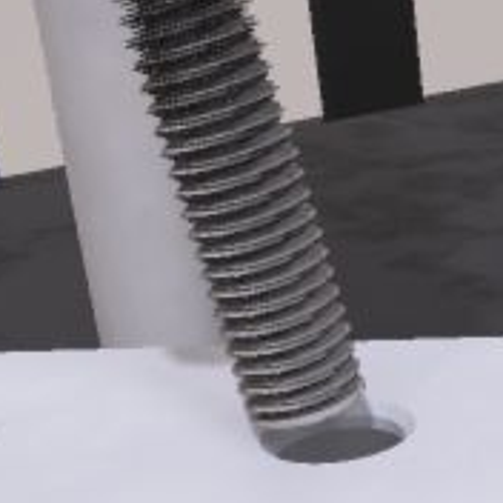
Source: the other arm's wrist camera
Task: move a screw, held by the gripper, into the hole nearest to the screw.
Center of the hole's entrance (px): (337, 430)
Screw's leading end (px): (308, 404)
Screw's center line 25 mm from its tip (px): (262, 257)
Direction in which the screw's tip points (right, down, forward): [0.25, 0.90, 0.37]
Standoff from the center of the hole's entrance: 4.9 mm
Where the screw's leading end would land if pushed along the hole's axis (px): (312, 432)
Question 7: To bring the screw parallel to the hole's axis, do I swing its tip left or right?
Left
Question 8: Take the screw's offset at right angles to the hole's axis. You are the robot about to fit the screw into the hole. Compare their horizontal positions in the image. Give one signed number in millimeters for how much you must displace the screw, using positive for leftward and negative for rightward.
-4.1 mm
